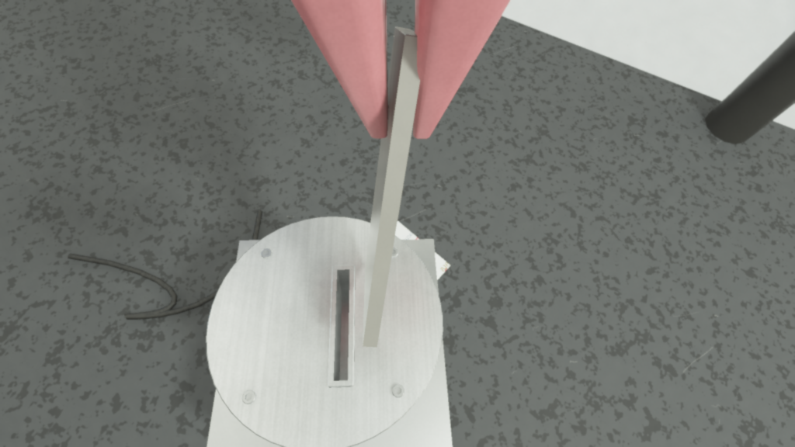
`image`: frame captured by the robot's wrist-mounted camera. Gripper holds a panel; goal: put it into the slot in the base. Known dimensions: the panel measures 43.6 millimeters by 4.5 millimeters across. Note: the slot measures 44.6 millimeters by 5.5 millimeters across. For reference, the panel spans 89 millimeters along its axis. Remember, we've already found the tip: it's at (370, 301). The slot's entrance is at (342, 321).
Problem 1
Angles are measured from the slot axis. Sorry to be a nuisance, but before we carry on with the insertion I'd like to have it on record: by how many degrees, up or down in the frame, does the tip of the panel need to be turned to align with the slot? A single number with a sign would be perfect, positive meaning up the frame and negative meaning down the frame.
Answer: +34°
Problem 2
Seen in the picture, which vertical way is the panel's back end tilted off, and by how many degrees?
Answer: Up, 34°
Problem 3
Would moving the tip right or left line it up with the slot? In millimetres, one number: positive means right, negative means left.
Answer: -11
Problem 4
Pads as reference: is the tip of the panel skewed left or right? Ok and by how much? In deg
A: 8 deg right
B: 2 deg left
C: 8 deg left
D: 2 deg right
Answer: C
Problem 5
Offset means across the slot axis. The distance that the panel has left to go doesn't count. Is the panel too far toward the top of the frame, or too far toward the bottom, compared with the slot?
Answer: Too far toward the top
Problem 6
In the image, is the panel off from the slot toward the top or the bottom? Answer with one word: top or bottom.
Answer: top
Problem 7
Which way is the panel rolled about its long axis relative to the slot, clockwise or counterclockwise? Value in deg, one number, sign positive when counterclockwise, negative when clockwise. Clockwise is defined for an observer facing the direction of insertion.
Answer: -3
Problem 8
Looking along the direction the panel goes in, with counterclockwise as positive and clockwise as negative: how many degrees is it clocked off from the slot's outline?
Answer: -3°
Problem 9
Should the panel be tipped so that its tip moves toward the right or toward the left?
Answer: Its tip should move toward the right.
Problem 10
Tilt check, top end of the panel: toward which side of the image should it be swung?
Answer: Left
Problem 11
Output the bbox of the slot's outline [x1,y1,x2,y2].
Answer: [333, 269, 349, 381]
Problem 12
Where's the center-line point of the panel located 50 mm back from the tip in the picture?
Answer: (388, 173)
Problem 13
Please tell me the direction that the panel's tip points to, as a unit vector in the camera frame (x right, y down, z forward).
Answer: [-0.15, 0.87, 0.47]
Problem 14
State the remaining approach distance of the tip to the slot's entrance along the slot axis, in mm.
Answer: Unclear when looking along the axis: roughly 16 to 33 mm. A side view would help.
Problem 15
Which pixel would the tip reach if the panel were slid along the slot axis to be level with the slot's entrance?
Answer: (369, 315)
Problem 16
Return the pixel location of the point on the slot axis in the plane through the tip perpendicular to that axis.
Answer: (338, 308)
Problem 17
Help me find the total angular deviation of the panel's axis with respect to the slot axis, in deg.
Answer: 35 deg
